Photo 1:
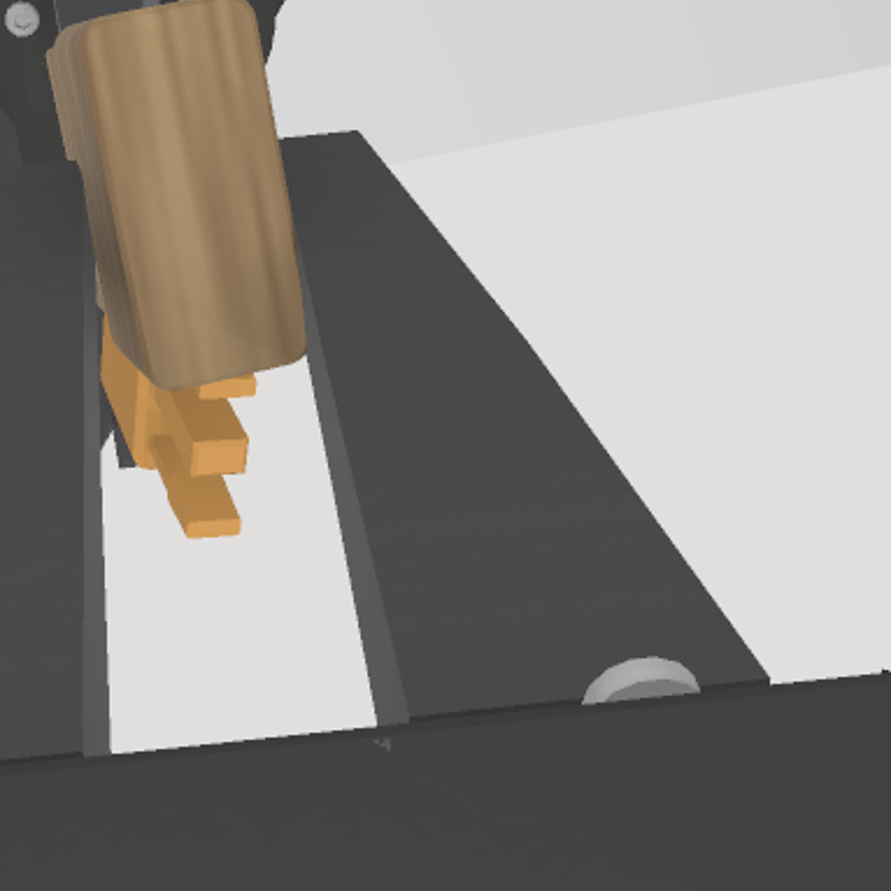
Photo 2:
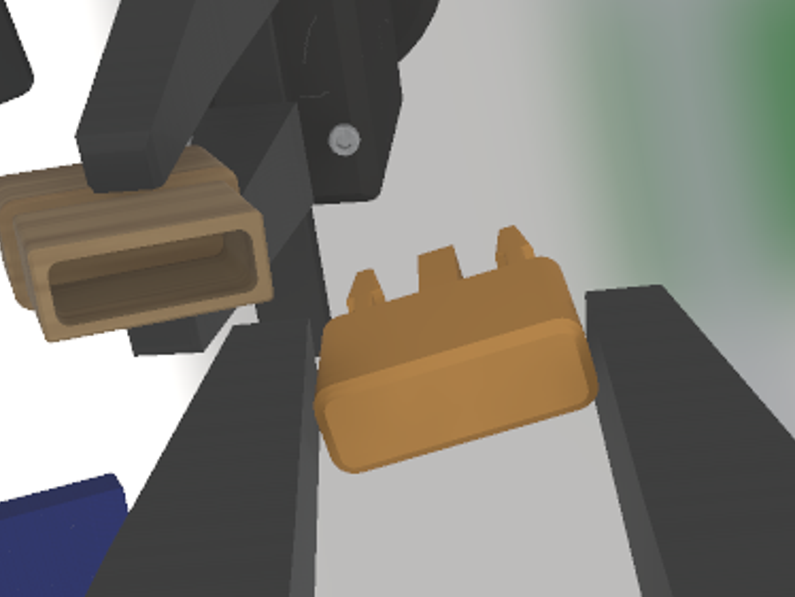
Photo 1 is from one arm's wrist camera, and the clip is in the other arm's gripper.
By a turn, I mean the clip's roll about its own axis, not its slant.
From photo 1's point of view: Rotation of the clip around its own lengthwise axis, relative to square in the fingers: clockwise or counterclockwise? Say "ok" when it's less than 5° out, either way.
Clockwise
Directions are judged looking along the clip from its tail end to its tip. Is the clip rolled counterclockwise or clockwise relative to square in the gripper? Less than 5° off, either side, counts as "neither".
Counterclockwise
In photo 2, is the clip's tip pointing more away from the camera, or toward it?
Away
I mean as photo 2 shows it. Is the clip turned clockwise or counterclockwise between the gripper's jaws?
Counterclockwise
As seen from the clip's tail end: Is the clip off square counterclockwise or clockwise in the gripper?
Counterclockwise
